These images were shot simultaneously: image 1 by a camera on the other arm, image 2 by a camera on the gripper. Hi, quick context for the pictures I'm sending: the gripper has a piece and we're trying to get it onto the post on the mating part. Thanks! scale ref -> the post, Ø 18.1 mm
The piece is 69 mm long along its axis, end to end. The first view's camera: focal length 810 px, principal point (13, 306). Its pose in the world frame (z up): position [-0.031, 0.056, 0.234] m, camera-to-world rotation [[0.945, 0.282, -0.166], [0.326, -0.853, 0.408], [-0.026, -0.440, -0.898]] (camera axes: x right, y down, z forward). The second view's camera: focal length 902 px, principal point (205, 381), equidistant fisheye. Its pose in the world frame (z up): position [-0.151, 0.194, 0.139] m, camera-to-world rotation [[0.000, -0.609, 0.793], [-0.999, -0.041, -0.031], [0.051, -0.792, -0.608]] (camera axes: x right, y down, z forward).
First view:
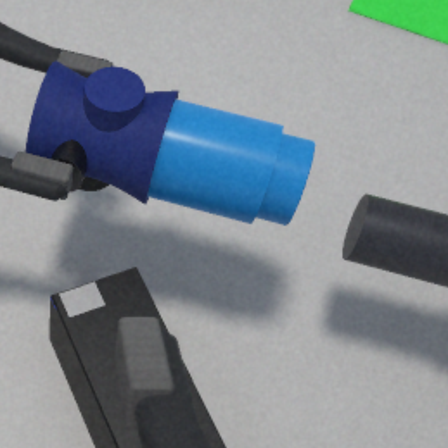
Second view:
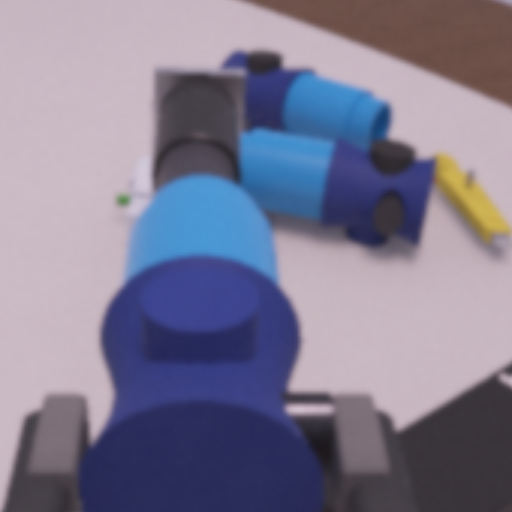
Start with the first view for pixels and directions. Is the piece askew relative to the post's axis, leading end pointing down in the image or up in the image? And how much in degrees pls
0°
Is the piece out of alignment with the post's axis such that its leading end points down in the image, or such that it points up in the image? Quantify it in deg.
0°
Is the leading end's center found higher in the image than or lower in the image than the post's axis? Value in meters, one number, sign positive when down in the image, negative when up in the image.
-0.0071
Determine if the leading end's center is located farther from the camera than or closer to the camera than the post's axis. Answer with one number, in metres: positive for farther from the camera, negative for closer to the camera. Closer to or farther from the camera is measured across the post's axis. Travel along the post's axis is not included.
-0.0107
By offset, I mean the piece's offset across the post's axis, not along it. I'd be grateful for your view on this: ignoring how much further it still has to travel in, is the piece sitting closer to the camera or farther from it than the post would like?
closer
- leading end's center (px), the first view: (300, 183)
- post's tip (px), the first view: (354, 227)
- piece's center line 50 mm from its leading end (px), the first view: (110, 135)
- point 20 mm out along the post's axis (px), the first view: (279, 207)
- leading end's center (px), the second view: (201, 230)
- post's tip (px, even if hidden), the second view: (195, 244)
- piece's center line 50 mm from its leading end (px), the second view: (200, 401)
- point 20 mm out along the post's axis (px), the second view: (194, 295)
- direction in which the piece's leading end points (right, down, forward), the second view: [0.00, -0.61, 0.79]
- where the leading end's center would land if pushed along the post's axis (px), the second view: (201, 188)
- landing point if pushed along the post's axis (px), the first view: (372, 202)
